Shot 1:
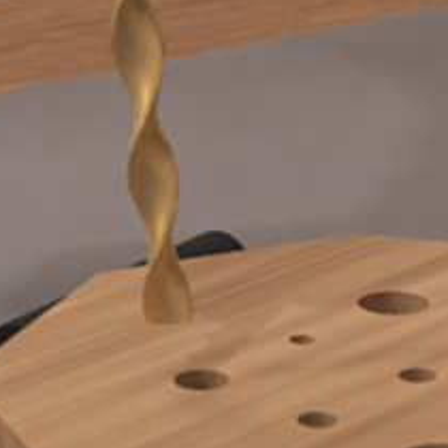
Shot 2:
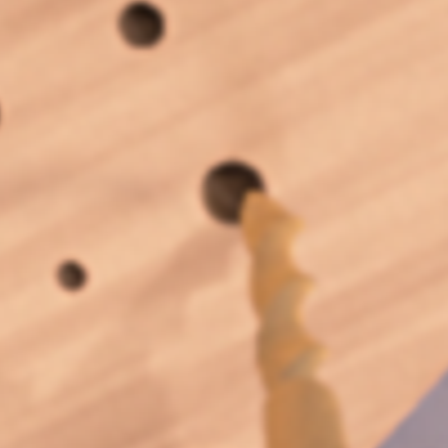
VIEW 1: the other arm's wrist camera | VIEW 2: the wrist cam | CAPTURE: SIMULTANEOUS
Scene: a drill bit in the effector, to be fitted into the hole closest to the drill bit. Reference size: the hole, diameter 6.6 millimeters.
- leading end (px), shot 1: x=169, y=321
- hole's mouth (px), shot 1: x=201, y=379
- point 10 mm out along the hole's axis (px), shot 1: x=200, y=298
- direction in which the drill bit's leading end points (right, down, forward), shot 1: [0.12, 0.91, 0.39]
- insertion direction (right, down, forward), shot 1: [0.03, 0.89, 0.46]
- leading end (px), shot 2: x=271, y=213
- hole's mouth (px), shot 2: x=233, y=193
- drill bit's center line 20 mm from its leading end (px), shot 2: x=283, y=294
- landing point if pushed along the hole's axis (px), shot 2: x=273, y=193
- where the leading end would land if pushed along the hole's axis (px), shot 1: x=170, y=384
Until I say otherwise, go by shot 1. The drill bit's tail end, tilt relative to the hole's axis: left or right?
left
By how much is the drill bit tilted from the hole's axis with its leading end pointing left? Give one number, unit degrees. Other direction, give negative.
-5
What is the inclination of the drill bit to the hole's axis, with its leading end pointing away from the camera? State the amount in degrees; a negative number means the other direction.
-4
